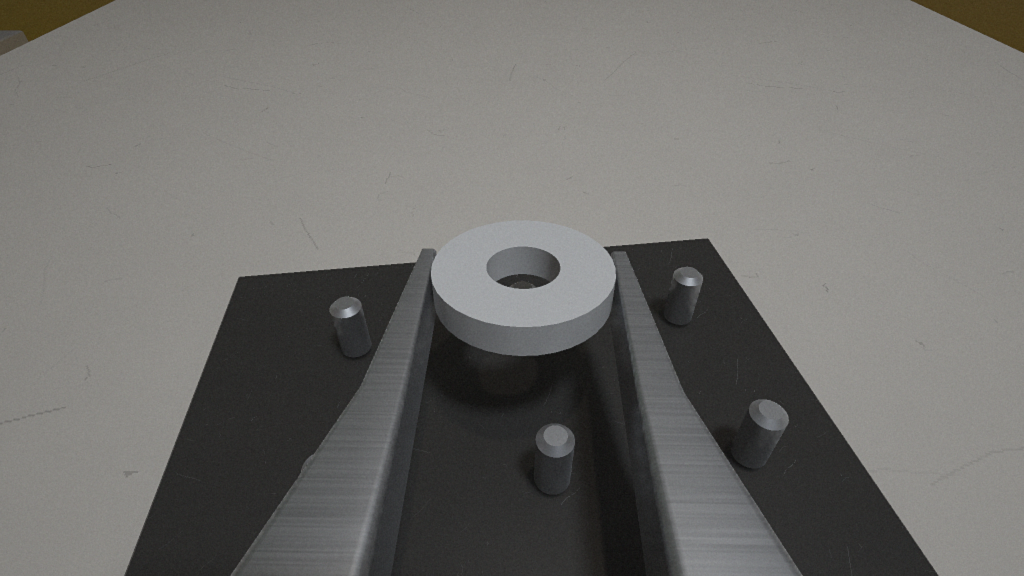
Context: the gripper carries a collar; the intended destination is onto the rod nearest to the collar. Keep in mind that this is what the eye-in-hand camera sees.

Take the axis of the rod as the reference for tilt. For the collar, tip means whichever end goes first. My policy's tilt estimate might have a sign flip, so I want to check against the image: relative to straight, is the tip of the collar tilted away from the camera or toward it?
The tip is tilted toward the camera.
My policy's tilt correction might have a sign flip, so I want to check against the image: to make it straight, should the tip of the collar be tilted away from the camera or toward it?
The tip should be tilted away from the camera.
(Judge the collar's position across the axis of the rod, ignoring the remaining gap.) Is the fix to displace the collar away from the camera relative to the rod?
Yes
